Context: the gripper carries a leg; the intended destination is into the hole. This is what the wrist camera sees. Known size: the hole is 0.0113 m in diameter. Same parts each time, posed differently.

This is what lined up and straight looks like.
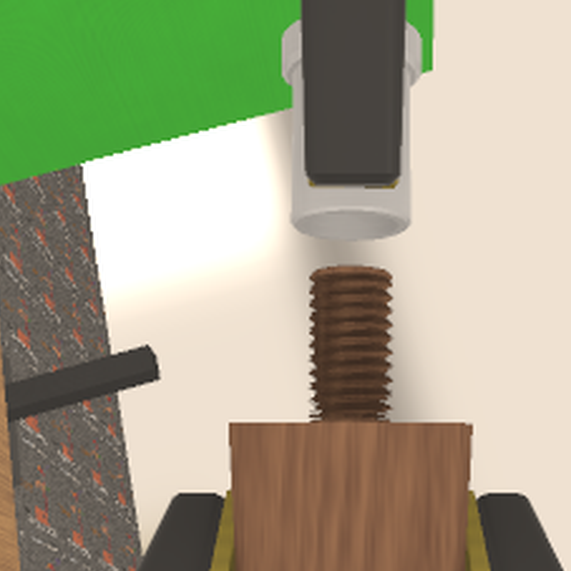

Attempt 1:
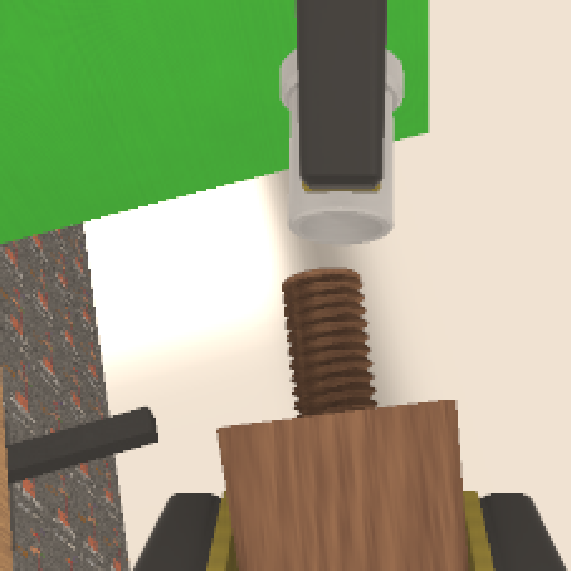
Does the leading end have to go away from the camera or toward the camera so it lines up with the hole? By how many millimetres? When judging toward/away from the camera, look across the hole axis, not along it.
Away, 10 mm
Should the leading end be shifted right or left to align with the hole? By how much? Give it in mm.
Right, 2 mm
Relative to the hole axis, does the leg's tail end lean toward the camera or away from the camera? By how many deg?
Toward, 0.6°
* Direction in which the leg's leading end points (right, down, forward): [-0.12, -0.96, 0.27]

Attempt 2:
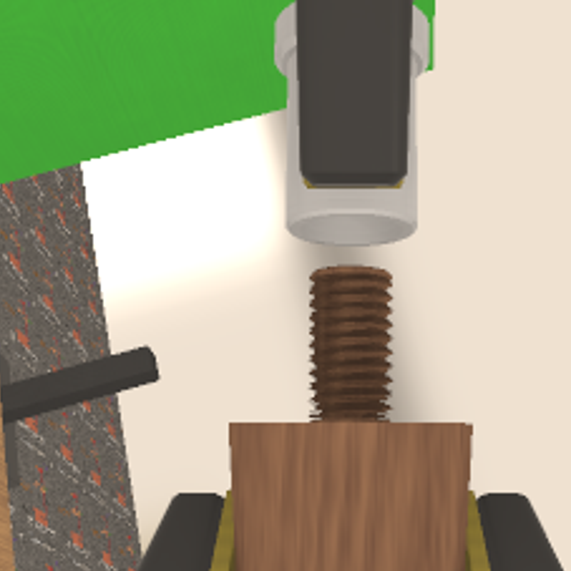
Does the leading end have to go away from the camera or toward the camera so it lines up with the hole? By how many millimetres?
Toward, 9 mm
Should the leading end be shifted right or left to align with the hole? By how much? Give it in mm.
0 mm
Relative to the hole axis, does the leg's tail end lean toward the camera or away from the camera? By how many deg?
0.0°
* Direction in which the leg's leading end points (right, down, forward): [0.00, -0.98, 0.19]

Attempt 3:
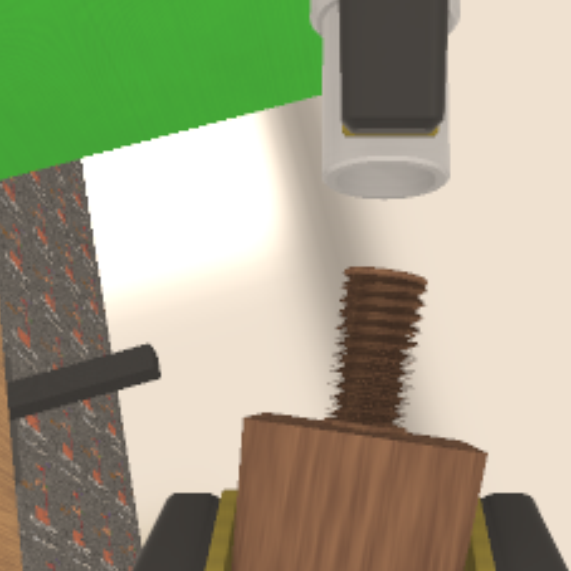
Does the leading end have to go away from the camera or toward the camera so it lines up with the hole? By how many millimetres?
Toward, 5 mm
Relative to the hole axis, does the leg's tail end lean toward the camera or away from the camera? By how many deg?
Away, 4.5°
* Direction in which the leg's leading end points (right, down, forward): [0.14, -0.98, 0.11]

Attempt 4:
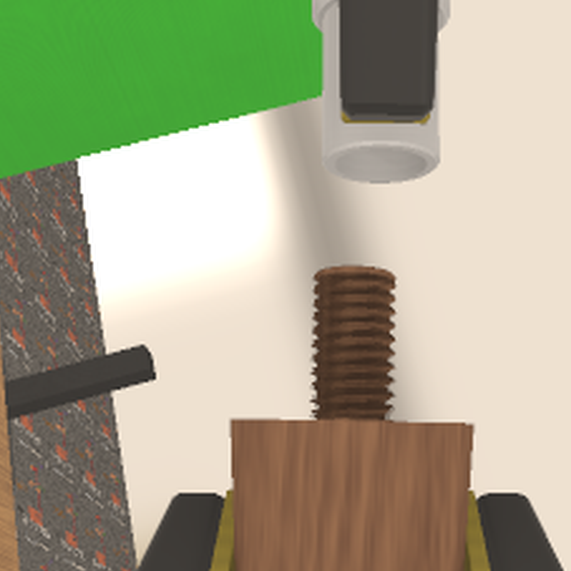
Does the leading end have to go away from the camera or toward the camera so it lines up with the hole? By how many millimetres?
0 mm
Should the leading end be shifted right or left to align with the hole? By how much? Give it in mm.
Right, 3 mm
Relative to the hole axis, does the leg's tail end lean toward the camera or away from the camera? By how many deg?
Toward, 0.6°
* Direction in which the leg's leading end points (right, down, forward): [0.02, -0.98, 0.21]

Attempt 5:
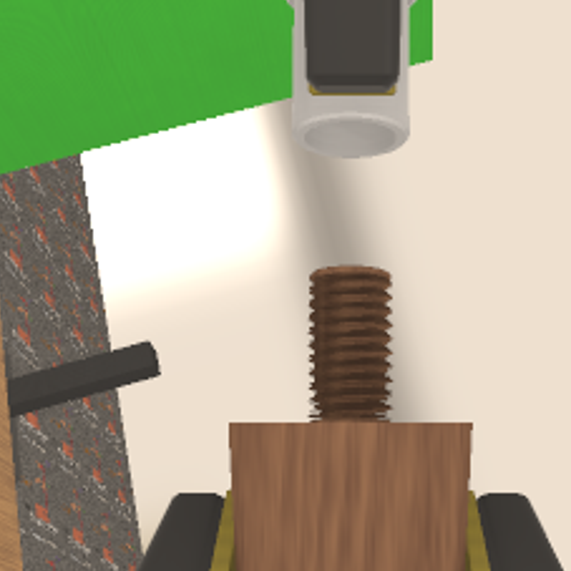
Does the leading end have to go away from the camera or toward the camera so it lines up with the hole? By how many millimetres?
0 mm
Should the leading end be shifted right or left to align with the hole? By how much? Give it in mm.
0 mm
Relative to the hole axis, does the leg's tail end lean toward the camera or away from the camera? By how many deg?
Toward, 0.2°
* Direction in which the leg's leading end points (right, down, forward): [0.00, -0.98, 0.20]

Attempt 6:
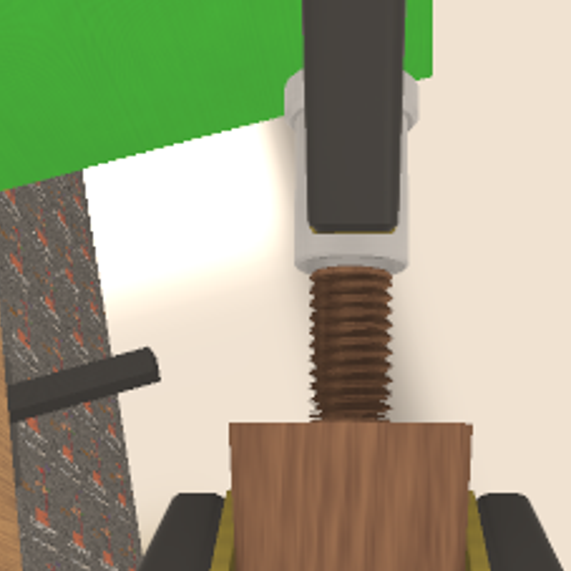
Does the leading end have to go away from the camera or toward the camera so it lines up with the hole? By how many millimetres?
Away, 5 mm
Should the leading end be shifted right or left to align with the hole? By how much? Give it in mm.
0 mm
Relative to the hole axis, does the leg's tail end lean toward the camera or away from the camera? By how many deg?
0.0°
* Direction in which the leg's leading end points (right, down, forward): [0.00, -0.98, 0.19]

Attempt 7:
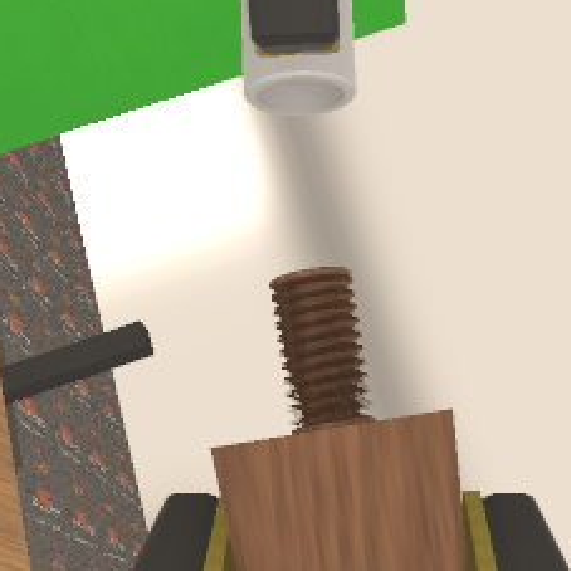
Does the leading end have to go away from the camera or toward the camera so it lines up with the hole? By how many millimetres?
Away, 6 mm
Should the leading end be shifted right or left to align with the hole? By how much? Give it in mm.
0 mm
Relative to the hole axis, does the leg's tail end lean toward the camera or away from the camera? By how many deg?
Toward, 0.6°
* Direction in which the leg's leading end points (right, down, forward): [-0.16, -0.97, 0.16]
